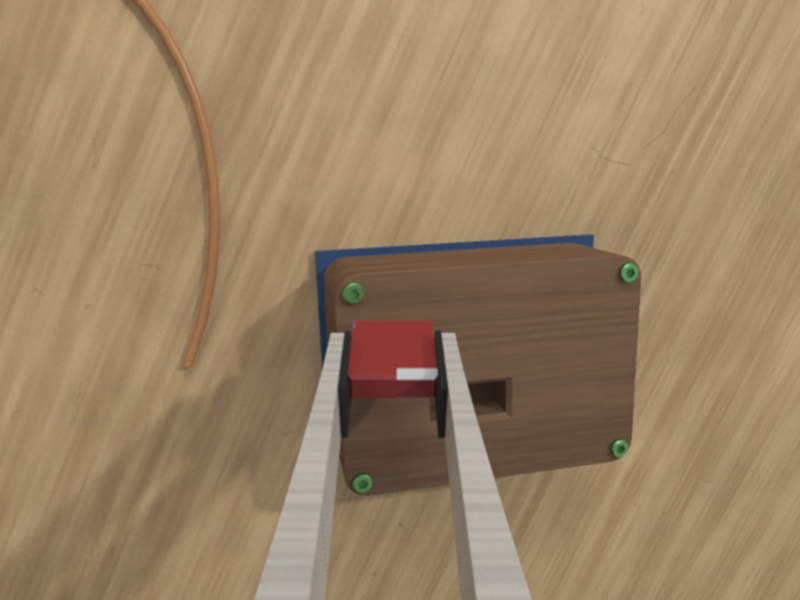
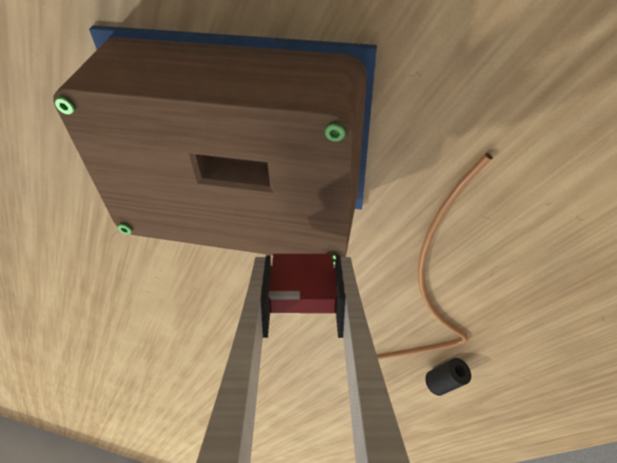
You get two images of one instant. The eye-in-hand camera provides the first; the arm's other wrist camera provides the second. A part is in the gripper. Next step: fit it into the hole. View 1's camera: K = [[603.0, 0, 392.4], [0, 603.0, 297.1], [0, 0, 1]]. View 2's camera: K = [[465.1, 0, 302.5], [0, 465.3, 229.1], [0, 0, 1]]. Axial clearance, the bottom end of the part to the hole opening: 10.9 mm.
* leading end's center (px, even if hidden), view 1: x=392, y=329
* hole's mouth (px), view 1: x=469, y=402
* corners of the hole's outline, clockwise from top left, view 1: x=430, y=390, x=507, y=381, x=507, y=414, x=431, y=423
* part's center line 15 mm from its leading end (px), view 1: x=392, y=361
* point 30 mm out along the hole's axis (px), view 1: x=505, y=443
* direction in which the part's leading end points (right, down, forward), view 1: [0.00, -0.51, 0.86]
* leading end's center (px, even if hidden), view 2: x=303, y=260
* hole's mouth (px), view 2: x=232, y=173
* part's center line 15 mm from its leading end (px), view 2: x=303, y=285
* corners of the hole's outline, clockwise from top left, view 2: x=193, y=156, x=266, y=165, x=269, y=189, x=200, y=180
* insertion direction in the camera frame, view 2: [0.20, -0.74, 0.64]
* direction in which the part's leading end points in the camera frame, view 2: [0.00, -0.51, 0.86]
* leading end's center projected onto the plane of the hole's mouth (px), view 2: x=308, y=238
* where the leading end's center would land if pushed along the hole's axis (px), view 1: x=385, y=320
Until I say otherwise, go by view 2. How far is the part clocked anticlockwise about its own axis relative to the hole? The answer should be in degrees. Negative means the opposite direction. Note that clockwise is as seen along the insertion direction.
0
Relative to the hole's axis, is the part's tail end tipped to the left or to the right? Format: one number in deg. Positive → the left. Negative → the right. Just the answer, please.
-6
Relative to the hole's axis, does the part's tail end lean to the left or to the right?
right
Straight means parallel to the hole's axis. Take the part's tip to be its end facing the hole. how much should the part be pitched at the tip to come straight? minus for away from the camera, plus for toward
+21°
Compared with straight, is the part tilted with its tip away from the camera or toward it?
It's tilted with its tip away from the camera.
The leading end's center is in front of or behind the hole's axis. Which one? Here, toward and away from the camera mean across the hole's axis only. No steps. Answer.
behind
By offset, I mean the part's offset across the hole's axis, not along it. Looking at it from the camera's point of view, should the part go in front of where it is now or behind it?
front
